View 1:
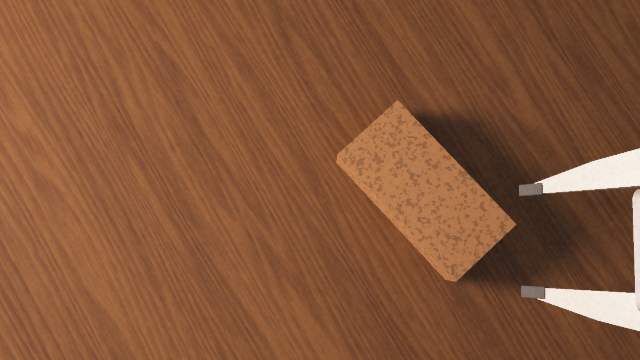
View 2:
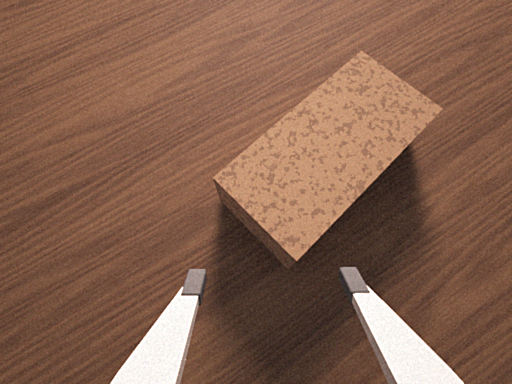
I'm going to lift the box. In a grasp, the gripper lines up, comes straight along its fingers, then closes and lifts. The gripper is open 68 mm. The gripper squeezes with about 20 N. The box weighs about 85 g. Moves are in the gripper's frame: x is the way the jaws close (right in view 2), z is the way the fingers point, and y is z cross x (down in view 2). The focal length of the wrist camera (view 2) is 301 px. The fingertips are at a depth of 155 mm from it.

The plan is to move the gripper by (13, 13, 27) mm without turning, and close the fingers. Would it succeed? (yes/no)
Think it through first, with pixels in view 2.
Open fingertips: (234, 265) and (345, 264)
Their height above the table: 6 mm
Way in: clear.
The fingers overlap it by 4 mm from their tips.
They meet a corner or a slope.
That's too steep for friction to hold.
Answer: no
